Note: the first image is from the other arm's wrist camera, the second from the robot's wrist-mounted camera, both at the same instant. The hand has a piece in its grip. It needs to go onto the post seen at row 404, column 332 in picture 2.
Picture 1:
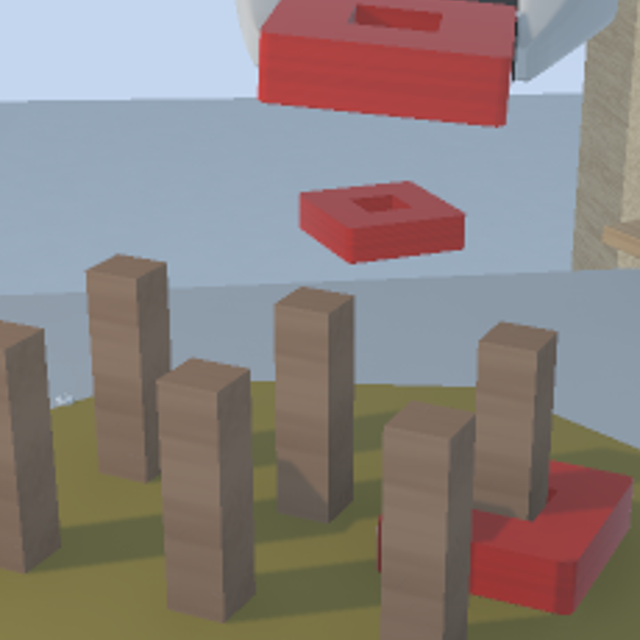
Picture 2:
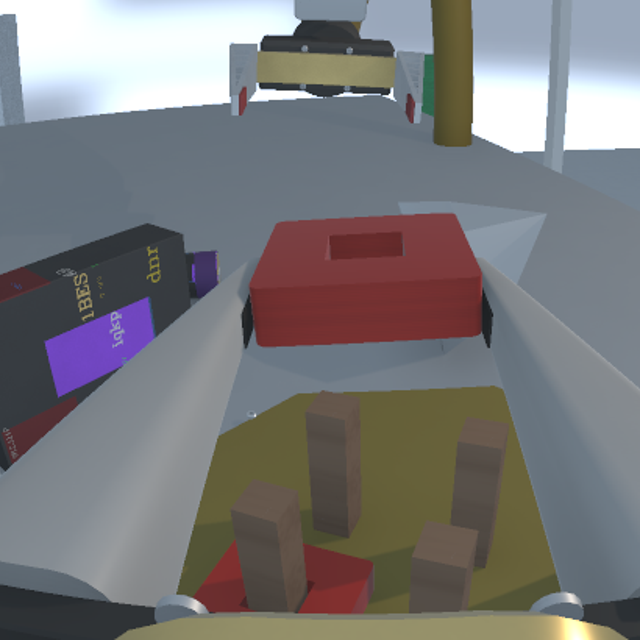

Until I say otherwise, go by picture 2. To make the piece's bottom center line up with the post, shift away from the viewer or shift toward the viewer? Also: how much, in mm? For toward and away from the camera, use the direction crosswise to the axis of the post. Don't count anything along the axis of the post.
Away, 42.0 mm

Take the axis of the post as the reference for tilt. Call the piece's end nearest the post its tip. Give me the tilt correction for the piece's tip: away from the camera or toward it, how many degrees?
Away from the camera, 2°

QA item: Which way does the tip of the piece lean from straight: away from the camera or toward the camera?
The tip leans 2° toward the camera.
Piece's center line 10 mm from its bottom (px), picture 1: (394, 38)

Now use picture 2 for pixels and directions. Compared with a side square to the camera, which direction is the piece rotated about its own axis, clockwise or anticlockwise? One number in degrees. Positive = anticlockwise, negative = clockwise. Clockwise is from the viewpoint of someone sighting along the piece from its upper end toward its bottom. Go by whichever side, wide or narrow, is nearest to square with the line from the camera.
-1
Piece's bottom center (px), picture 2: (368, 298)
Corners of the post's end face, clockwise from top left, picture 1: (383, 426), (412, 400), (476, 412), (449, 439)

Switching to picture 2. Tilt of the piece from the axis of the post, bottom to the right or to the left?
Right

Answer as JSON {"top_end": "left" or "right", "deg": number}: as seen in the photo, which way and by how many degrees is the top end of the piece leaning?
{"top_end": "left", "deg": 3}

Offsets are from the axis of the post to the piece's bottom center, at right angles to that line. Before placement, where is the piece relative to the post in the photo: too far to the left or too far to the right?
It's too far to the right.

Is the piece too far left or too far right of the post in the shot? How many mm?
Right, 11.2 mm
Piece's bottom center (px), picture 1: (391, 84)
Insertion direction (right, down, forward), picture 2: [-0.01, 0.93, 0.37]

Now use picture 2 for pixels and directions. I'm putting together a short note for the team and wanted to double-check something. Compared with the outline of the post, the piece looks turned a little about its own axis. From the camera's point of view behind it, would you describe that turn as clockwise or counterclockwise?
Counterclockwise

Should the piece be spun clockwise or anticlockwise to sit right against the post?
clockwise
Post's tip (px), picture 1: (430, 419)
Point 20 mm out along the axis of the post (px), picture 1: (433, 330)
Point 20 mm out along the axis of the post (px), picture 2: (331, 355)
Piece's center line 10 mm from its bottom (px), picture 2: (366, 261)
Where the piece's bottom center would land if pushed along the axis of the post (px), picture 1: (387, 344)
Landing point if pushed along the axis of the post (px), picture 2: (369, 480)

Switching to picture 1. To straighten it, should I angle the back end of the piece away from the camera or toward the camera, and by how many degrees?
Away from the camera, 2 degrees
